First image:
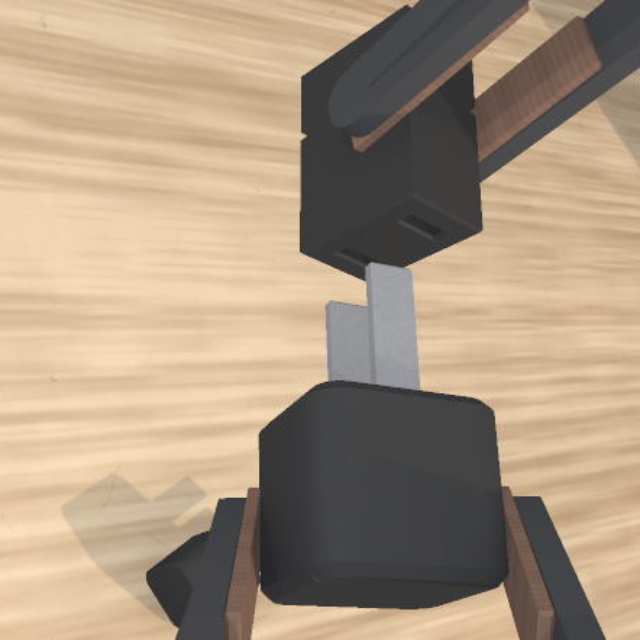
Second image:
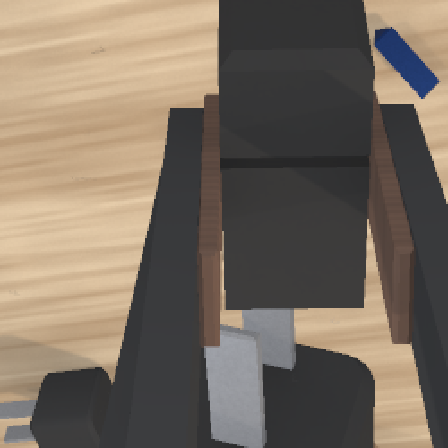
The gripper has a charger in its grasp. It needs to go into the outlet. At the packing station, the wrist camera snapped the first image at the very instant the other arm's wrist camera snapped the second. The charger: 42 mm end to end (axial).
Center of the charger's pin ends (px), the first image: [367, 286]
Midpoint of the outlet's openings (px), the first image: [389, 243]
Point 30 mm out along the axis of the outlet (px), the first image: [394, 441]
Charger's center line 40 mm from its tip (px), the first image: [382, 574]
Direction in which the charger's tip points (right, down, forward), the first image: [-0.04, -0.93, 0.35]
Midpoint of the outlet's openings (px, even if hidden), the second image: [289, 236]
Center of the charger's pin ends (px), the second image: [248, 289]
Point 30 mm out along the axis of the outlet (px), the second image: [289, 414]
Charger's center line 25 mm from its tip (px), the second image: [257, 434]
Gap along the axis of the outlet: 8.4 mm
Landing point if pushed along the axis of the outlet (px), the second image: [247, 236]
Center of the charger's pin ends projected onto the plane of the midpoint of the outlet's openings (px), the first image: [366, 232]
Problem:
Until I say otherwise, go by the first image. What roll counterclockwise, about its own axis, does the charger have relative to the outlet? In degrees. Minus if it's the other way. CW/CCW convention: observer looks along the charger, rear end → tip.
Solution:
+18.6
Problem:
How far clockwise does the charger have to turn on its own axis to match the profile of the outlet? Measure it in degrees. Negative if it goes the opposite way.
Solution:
+18.6
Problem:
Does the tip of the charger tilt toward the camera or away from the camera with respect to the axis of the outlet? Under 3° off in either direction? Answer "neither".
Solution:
neither
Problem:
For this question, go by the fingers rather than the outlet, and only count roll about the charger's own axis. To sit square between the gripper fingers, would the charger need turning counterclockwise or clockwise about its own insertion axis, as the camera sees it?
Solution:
Counterclockwise
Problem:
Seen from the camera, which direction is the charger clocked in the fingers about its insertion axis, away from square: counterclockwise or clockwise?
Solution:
clockwise
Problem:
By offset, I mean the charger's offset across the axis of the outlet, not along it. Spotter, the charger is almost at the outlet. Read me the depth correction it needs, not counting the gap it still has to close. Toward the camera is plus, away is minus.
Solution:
-3.4 mm
